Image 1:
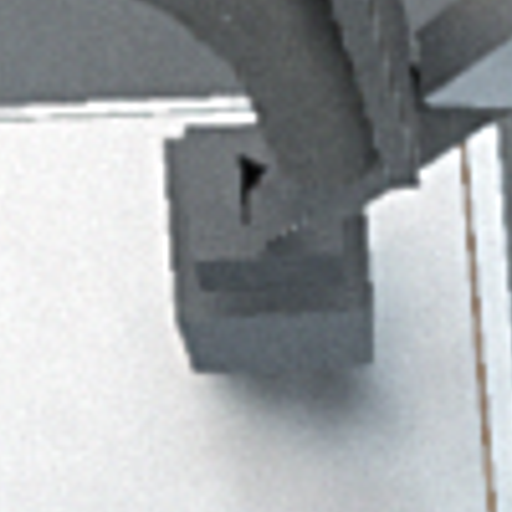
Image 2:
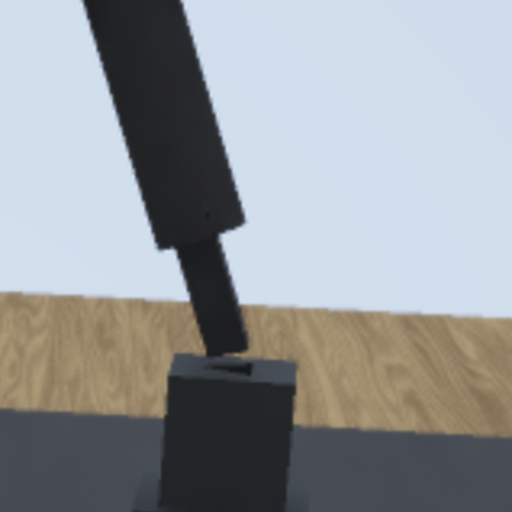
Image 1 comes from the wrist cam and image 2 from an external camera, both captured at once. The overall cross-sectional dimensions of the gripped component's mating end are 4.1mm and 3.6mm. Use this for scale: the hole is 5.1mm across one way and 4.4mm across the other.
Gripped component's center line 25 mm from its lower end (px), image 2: [148, 55]
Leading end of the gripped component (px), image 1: [265, 225]
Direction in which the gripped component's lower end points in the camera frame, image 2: [0.32, 0.92, 0.23]
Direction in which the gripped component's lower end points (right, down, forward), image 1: [-0.50, 0.10, 0.86]
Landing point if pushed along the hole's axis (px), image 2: [234, 361]

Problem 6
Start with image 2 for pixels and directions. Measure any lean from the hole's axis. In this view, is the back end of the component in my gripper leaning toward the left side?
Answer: Yes

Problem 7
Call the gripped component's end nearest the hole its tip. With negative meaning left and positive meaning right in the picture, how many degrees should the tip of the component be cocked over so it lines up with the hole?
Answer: -20.8°
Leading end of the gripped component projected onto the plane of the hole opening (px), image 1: [266, 228]
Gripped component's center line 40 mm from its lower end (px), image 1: [503, 59]

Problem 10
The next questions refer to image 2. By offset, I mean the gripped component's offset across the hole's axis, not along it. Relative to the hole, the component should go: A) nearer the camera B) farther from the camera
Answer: A
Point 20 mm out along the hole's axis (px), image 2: [254, 119]
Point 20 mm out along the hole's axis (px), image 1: [252, 114]
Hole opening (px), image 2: [233, 368]
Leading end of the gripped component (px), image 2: [235, 350]
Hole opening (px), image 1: [262, 188]
